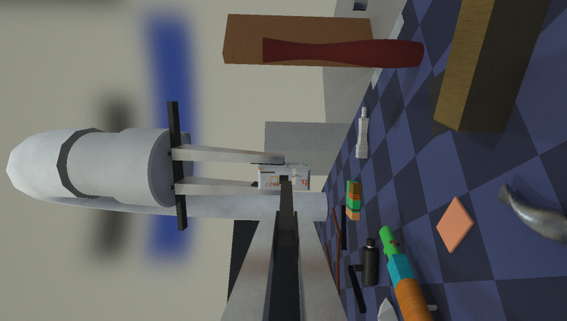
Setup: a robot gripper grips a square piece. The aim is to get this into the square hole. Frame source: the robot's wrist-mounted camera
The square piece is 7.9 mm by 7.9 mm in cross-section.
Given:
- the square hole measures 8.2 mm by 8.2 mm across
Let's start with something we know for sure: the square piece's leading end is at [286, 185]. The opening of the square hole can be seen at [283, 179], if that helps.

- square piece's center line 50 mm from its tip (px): [286, 213]
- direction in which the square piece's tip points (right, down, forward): [0.01, -0.23, 0.97]
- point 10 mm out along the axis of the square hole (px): [283, 183]
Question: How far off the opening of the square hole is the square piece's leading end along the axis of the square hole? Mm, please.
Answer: Can't tell exactly from this far: probably 19 to 44 mm. A closer look would settle it.
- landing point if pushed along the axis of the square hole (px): [286, 174]
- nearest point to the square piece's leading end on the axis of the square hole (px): [283, 191]
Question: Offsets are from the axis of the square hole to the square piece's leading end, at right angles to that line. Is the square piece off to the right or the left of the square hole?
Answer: It's off to the right.
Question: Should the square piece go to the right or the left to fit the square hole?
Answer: It should go to the left.
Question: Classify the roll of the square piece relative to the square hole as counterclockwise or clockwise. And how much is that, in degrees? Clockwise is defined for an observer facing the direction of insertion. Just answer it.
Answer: 0 degrees
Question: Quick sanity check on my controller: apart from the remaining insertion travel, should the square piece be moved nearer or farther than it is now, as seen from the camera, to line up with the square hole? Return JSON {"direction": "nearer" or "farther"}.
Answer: {"direction": "farther"}
